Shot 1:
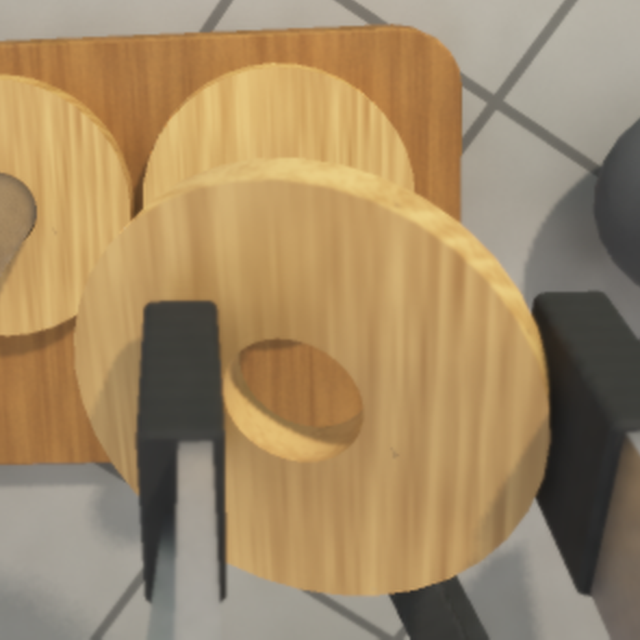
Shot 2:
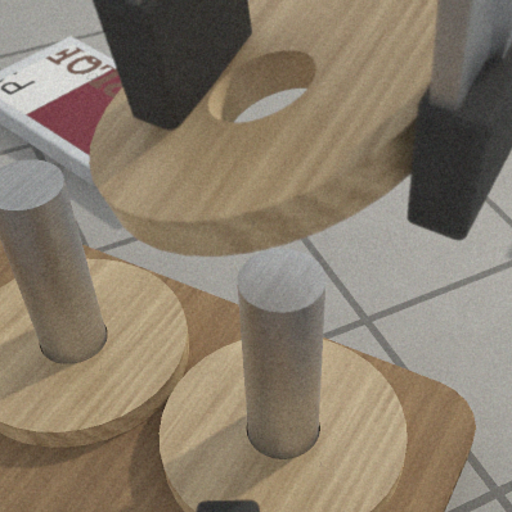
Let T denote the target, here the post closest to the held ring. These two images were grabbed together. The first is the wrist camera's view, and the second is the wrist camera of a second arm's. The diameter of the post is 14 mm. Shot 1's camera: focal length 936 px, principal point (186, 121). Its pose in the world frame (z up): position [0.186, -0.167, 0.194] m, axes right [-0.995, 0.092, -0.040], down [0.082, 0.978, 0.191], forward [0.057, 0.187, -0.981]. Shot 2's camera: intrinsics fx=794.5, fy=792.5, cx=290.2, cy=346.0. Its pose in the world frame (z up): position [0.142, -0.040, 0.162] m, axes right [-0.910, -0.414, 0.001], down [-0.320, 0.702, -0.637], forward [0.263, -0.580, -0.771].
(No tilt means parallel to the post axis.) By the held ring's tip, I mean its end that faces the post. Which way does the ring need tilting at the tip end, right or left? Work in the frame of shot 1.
Left
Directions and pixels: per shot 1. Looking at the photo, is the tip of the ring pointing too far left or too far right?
It's pointing too far right.
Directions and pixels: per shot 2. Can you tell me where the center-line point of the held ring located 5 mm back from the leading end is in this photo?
(264, 91)
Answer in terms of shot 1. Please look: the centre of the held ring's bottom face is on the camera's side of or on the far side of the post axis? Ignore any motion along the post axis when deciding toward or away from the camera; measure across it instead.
camera's side
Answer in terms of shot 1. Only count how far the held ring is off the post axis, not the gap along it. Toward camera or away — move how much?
1.4 mm away from the camera.
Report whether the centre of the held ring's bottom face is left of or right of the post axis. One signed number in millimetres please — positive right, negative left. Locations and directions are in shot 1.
-0.8
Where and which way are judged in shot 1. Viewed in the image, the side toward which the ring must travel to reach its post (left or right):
Right
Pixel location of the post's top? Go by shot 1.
(295, 285)
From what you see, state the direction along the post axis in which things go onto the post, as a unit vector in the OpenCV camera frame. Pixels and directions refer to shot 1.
[0.04, -0.19, 0.98]
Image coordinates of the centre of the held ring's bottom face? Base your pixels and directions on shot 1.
(304, 369)
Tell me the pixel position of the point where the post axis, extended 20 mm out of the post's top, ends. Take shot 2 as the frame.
(280, 178)
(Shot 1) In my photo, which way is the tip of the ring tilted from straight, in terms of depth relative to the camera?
Toward the camera
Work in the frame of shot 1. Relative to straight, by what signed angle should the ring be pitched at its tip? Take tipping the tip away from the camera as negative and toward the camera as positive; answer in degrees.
-6°
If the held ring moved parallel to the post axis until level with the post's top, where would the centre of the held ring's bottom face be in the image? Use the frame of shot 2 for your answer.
(279, 272)
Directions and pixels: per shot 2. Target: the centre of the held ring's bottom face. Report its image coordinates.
(277, 123)
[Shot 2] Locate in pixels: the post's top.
(281, 279)
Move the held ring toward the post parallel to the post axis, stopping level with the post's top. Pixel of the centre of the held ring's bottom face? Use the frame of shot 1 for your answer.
(287, 277)
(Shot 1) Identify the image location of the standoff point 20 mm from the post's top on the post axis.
(308, 348)
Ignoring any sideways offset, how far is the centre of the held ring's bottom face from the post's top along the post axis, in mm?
27.8 mm
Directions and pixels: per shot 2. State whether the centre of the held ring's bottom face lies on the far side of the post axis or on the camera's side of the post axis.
far side
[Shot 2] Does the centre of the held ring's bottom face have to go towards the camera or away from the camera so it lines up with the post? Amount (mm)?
1.6 mm towards
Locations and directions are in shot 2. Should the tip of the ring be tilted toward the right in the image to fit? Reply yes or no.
no
